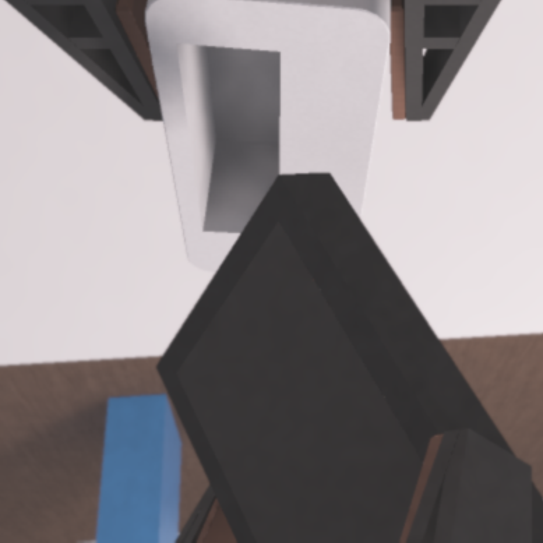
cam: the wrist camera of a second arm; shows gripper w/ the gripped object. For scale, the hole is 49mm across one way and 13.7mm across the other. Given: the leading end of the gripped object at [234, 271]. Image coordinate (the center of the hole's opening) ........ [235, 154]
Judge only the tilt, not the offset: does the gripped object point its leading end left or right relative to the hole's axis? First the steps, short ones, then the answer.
Leading end at [234, 271]
30 mm back along its center line: [332, 450]
If it were straight, that would be at [209, 482]
The difference has a component of 118.7 px right
At about 7.82 px/mm, that's 118.7 / 7.82 = 15.2 mm
Its rear end leans asin(15.2 / 30) = 30° that way, so its leading end points left
Final answer: left
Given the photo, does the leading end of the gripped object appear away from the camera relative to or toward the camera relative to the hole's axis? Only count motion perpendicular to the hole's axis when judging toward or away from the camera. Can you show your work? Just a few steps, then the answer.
Leading end at [234, 271], hole at [235, 154]
Gap along the axis ≈ 19.0 mm
Pushed straight in, it lands at [246, 165]
Its miss has a component of 9.2 px away from the camera
Scale that way ≈ 3.61 px/mm
Offset = 9.2 / 3.61 = 2.5 mm
Final answer: away
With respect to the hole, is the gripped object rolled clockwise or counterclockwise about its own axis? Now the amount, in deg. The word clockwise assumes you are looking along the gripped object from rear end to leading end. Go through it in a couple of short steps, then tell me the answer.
Across its leading end, its midline runs from [214, 274] to [253, 268]
Matched to the hole, that would run from [212, 281] to [255, 261]
So it's rolled about 29° clockwise
Final answer: 29 deg clockwise
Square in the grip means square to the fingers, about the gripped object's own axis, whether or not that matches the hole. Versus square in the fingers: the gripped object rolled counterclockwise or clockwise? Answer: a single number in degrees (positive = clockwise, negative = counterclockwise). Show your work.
Across its leading end, its midline runs from [214, 274] to [253, 268]
Square in the fingers, that would run from [213, 276] to [254, 266]
So it's rolled about 9° clockwise
Final answer: 9
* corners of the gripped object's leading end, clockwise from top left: [278, 174], [318, 172], [198, 349], [160, 357]
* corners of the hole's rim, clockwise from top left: [176, 43], [280, 51], [279, 235], [202, 231]
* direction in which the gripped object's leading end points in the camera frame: [-0.52, -0.73, 0.44]
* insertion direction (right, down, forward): [-0.02, -0.83, 0.56]
